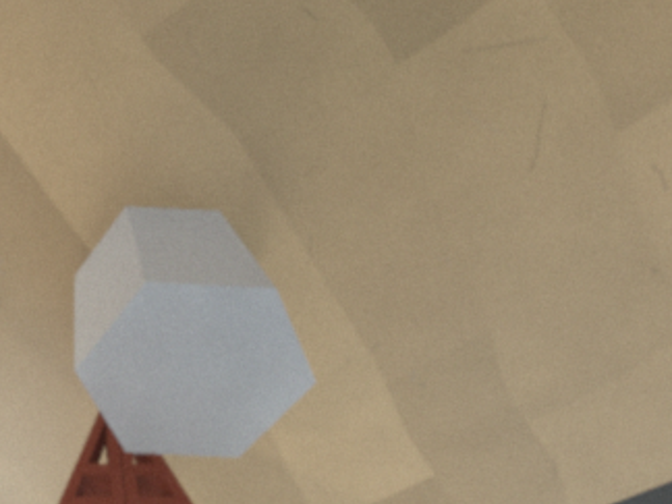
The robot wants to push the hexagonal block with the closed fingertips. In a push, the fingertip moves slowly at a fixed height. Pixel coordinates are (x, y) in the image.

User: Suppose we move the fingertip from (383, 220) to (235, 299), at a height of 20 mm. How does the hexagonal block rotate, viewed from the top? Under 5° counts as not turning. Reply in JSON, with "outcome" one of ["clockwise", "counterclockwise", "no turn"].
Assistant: {"outcome": "no turn"}

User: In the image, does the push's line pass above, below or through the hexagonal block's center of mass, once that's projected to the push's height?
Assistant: Through it

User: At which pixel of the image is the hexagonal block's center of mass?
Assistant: (177, 320)

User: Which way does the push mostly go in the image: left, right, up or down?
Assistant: left
